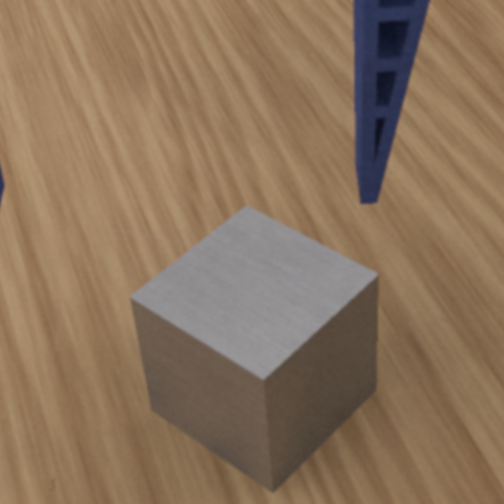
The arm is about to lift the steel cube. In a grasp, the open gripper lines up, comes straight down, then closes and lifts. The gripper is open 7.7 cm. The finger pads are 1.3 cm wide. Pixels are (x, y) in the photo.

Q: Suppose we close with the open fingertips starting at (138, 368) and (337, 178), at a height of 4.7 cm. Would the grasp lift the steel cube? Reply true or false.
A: false
